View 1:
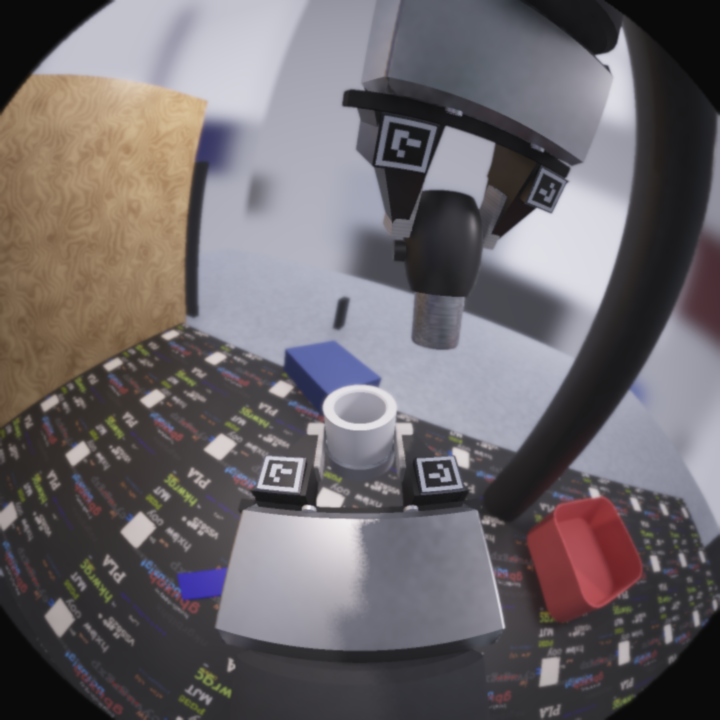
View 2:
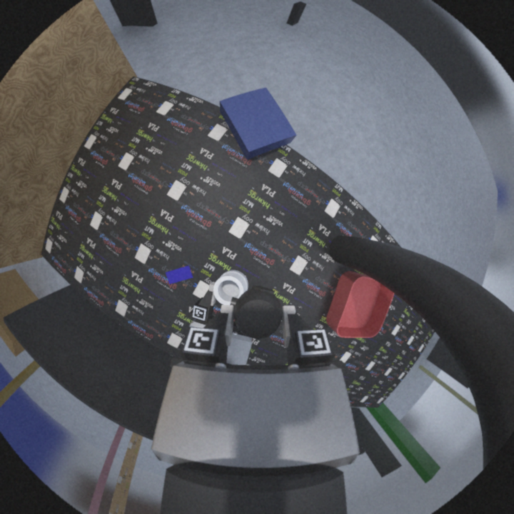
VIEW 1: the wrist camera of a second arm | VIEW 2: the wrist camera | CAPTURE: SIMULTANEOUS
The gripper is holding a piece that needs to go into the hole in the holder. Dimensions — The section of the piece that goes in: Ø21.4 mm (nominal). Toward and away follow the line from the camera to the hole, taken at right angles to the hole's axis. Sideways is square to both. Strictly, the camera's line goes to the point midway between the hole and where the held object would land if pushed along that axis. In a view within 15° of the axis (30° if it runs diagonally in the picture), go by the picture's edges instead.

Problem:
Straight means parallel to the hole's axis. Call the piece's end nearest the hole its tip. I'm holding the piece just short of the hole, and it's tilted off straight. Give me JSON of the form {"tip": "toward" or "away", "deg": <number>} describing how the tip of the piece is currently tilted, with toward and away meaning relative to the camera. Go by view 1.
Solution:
{"tip": "toward", "deg": 7}
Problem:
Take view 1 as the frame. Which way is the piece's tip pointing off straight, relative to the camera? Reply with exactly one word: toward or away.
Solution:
toward
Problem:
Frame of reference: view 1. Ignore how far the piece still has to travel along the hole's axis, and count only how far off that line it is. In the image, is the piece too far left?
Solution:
No
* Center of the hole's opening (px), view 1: (359, 405)
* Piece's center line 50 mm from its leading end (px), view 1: (443, 226)
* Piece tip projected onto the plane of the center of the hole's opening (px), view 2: (259, 291)
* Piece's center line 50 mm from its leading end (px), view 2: (257, 314)
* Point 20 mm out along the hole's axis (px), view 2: (224, 296)
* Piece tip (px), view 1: (434, 342)
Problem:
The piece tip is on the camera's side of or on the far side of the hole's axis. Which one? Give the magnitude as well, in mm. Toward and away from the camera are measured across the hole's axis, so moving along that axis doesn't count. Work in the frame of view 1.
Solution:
Far side, 12.8 mm
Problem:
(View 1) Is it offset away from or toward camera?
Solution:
Away
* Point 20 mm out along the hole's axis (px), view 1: (359, 367)
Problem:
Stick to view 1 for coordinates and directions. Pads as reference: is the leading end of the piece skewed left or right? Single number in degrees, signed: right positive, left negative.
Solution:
0
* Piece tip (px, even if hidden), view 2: (258, 299)
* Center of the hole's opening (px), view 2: (228, 291)
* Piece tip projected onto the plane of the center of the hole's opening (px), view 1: (427, 394)
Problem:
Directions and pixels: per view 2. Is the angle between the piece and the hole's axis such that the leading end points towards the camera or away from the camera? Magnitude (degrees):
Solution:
Away, 7 degrees
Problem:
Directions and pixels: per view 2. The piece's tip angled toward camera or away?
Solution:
away
